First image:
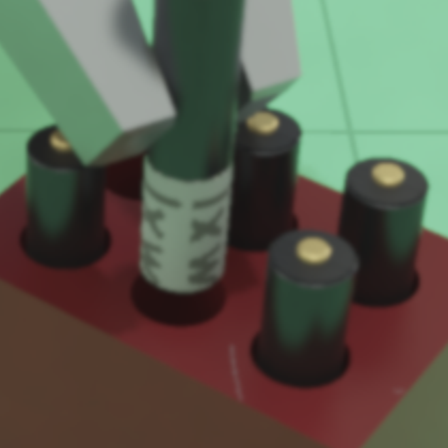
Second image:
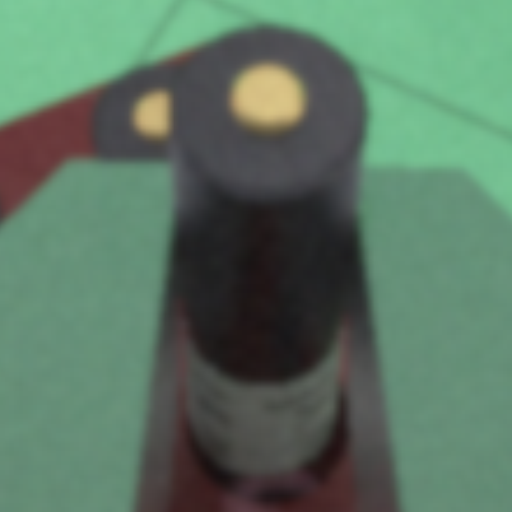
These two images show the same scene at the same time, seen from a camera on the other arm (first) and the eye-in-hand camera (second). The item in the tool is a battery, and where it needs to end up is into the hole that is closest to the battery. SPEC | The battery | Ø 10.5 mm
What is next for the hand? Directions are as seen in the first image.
It's lined up and straight, so guide it straight in.
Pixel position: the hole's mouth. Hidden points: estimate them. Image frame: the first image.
(178, 294)
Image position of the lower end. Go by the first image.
(181, 266)
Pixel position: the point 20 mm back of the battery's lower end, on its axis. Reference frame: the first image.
(190, 140)
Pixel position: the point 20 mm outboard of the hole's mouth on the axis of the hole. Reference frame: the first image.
(185, 171)
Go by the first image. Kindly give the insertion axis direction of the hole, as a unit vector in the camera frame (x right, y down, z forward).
[0.01, 0.77, 0.64]
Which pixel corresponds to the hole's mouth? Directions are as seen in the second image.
(267, 419)
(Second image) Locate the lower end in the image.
(261, 404)
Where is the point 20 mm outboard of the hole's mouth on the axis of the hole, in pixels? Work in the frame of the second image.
(271, 314)
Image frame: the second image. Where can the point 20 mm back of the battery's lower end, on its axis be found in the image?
(263, 293)
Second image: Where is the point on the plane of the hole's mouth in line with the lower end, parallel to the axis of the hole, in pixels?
(261, 424)
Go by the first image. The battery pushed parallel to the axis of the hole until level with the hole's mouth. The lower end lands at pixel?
(180, 291)
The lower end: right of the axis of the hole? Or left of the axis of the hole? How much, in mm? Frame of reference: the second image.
0 mm
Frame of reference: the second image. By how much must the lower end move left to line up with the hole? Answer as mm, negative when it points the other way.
0
